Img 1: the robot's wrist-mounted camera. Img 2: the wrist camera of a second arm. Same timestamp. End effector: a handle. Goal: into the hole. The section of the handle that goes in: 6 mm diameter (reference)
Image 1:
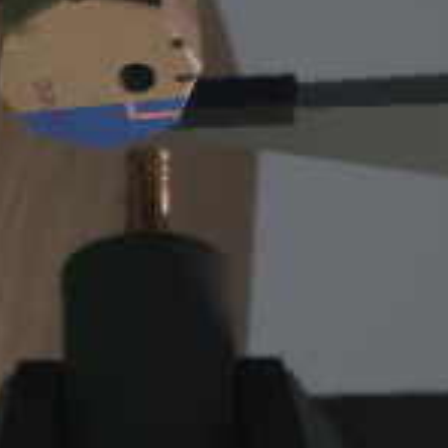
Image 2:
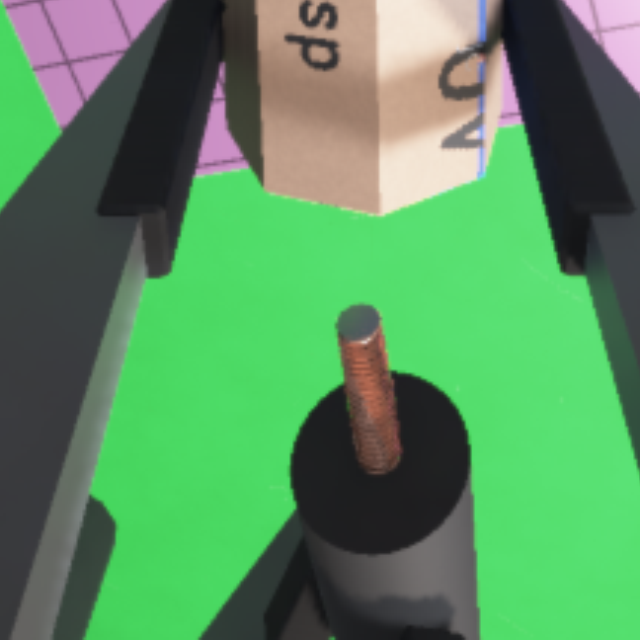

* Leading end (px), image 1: x=146, y=156
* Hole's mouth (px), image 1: x=136, y=78
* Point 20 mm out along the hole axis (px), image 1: x=135, y=167
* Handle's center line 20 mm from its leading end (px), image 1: x=148, y=279
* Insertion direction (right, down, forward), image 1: [0.01, -0.71, 0.70]
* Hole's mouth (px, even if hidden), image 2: x=377, y=157
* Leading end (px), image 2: x=358, y=321
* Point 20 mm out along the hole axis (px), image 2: x=379, y=301
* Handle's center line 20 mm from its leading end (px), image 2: x=380, y=455
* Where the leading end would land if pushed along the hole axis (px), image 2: x=354, y=169
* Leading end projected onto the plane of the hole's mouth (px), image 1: x=146, y=64

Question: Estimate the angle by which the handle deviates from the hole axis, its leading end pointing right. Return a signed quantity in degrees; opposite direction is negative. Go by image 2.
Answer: -7

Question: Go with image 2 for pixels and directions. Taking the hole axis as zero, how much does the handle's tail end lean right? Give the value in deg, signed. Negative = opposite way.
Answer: 7

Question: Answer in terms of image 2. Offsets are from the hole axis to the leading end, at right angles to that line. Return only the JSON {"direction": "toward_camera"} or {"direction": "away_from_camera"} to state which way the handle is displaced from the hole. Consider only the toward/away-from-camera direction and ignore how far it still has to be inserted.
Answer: {"direction": "toward_camera"}

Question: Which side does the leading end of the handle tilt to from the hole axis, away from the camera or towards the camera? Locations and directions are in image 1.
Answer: Towards

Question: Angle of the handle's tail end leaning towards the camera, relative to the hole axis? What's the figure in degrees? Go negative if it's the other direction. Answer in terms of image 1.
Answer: -7
